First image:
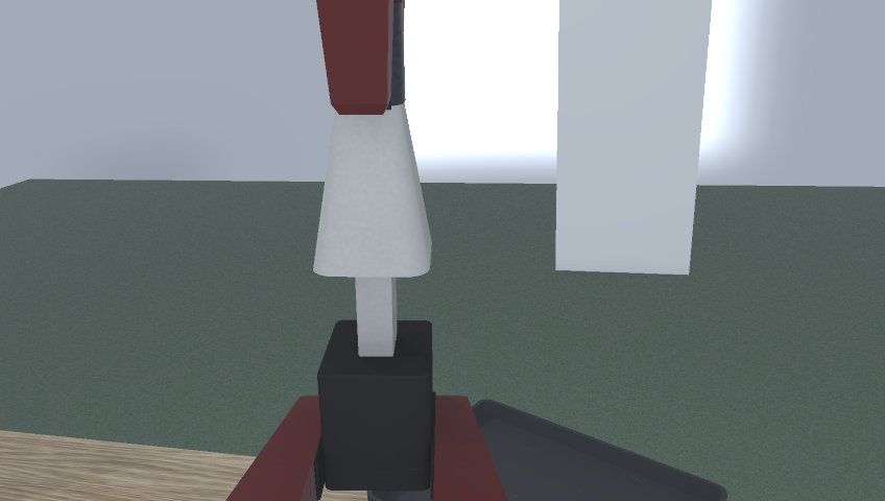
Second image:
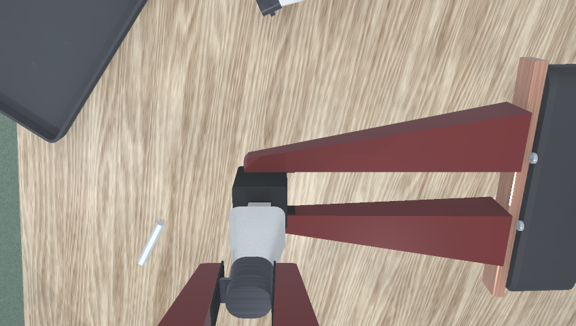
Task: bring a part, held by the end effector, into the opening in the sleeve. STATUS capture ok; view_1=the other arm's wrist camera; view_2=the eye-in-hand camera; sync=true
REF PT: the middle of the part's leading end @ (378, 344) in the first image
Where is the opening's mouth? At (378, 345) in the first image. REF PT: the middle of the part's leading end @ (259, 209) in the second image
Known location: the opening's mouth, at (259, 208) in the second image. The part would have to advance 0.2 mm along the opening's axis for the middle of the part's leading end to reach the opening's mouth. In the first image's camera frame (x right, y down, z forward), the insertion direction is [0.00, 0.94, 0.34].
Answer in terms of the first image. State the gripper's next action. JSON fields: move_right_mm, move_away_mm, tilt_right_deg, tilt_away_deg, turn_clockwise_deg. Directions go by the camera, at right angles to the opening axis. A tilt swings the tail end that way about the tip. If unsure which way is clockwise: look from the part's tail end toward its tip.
{"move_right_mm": 0.0, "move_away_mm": 0.0, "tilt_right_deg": 0, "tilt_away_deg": 0, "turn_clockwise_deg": 0}
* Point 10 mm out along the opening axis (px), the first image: (377, 298)
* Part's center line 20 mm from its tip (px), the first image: (375, 248)
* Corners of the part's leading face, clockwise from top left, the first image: (365, 333), (396, 334), (392, 356), (359, 356)
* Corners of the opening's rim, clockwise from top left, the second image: (248, 201), (271, 201), (271, 215), (248, 215)
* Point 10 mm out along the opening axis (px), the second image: (258, 219)
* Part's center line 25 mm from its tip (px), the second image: (256, 238)
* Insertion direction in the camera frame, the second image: [0.00, -0.35, 0.94]
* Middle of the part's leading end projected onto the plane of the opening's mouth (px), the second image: (259, 208)
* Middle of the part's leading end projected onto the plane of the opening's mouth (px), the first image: (378, 345)
